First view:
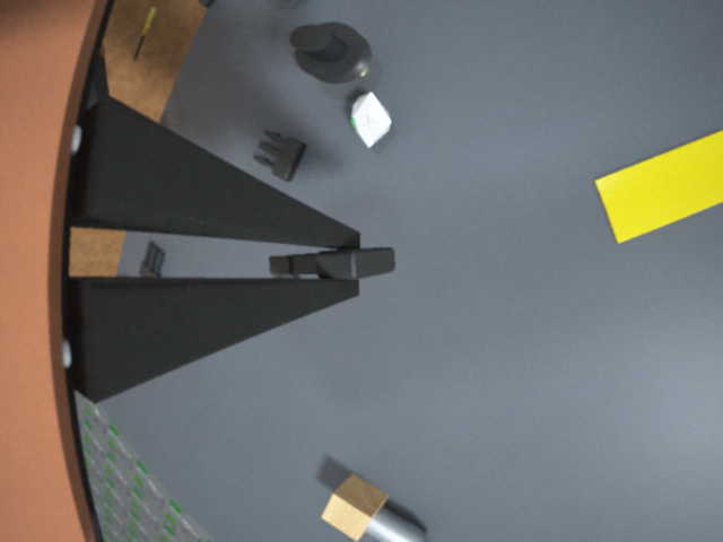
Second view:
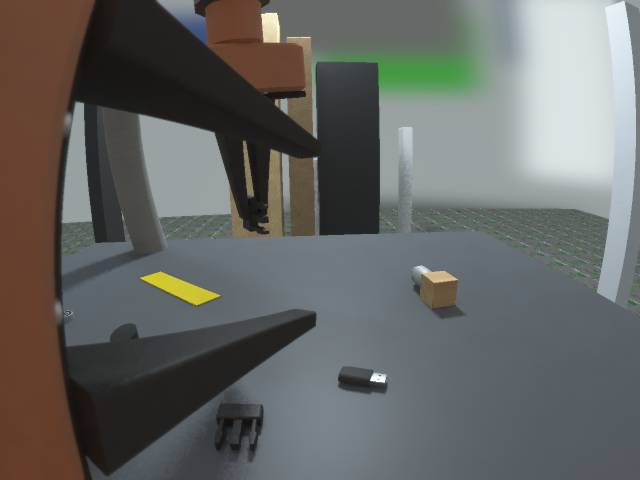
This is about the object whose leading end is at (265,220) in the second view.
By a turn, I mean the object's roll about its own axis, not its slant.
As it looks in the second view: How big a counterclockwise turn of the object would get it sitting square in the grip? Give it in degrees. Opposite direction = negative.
5.9
